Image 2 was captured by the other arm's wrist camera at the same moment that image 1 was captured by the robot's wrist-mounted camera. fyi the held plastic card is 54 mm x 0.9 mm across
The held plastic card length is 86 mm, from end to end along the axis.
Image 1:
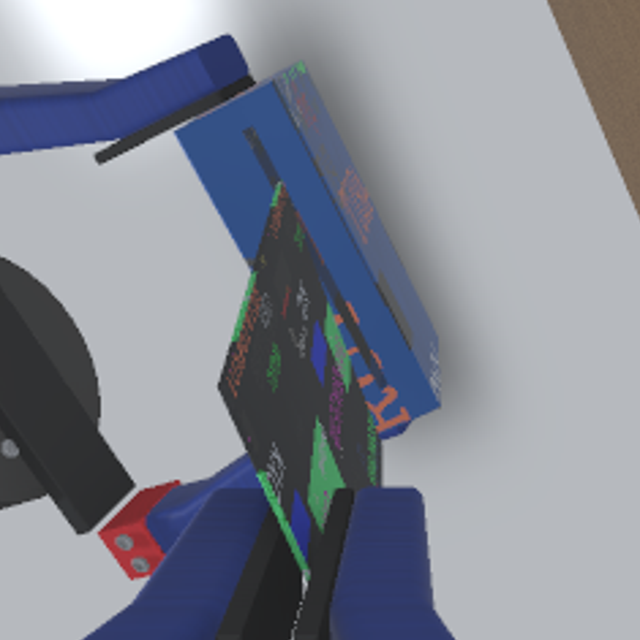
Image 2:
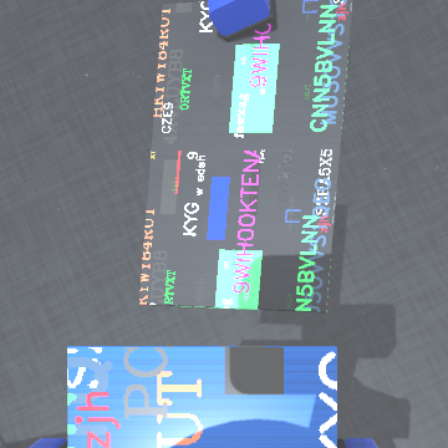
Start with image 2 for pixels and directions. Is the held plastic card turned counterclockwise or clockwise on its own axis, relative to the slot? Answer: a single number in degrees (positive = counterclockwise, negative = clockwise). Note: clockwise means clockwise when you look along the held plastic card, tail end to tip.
-8

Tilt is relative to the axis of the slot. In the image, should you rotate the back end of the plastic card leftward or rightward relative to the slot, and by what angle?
Leftward, 5°

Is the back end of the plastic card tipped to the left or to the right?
right

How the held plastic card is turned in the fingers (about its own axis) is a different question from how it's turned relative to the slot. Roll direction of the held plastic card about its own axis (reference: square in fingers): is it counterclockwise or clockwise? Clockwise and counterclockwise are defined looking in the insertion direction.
counterclockwise
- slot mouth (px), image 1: (319, 265)
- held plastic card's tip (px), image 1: (333, 322)
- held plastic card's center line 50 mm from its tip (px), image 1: (323, 446)
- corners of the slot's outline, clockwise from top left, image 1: (242, 132), (253, 126), (388, 384), (379, 388)
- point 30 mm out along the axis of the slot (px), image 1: (304, 309)
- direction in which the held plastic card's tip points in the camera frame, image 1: [-0.08, -0.53, 0.85]
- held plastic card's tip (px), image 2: (230, 308)
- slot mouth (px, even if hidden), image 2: (201, 354)
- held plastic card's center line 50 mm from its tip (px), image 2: (244, 130)
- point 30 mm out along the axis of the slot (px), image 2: (201, 247)
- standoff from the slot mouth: 1.28 cm
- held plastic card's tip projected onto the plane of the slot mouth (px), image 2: (230, 353)
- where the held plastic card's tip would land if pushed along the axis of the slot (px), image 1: (338, 303)
